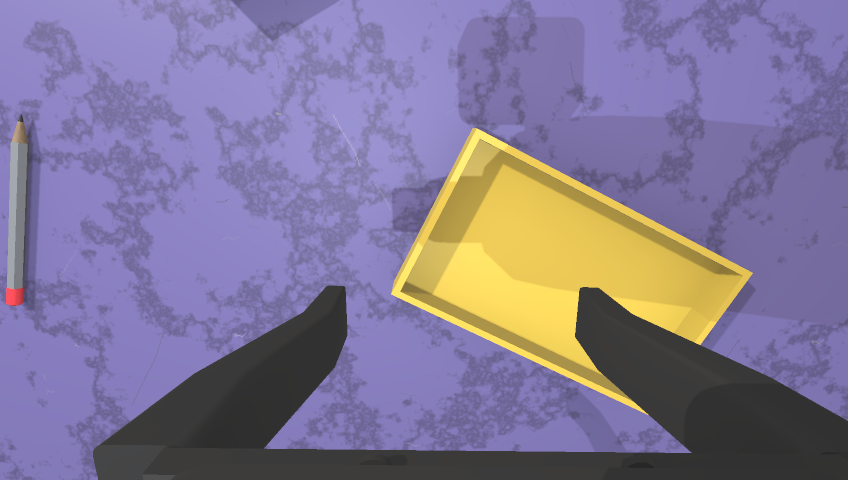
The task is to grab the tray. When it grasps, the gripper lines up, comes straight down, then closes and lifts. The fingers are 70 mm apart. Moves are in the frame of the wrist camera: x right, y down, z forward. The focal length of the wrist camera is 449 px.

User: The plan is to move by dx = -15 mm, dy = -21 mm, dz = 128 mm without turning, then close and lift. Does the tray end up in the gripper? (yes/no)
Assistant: yes

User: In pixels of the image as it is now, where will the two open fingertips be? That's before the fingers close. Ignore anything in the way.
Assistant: [359, 241] and [478, 242]

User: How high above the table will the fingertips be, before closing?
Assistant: 17 mm
